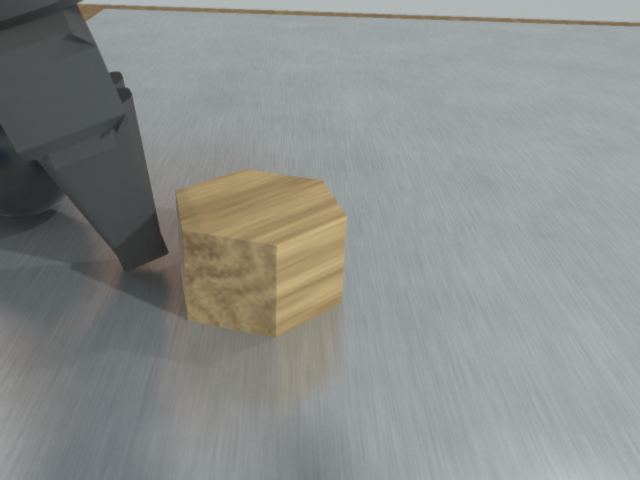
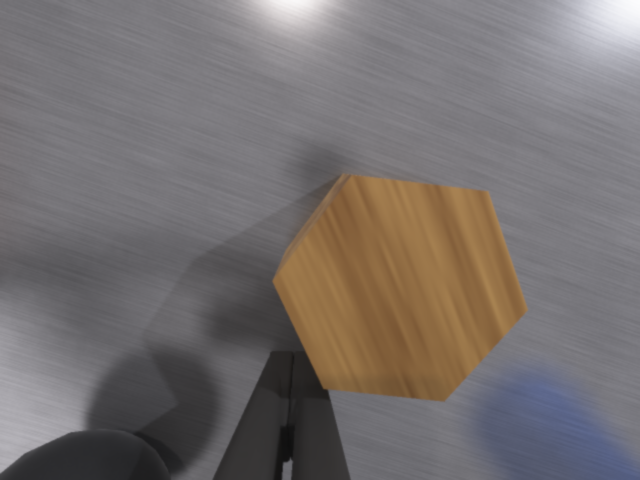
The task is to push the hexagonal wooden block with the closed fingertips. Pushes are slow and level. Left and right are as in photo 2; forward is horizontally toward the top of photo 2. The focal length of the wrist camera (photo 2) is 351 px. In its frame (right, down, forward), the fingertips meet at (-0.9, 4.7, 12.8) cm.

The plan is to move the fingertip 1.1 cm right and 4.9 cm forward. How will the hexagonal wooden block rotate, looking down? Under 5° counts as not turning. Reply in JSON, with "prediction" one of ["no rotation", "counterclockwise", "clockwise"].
{"prediction": "clockwise"}
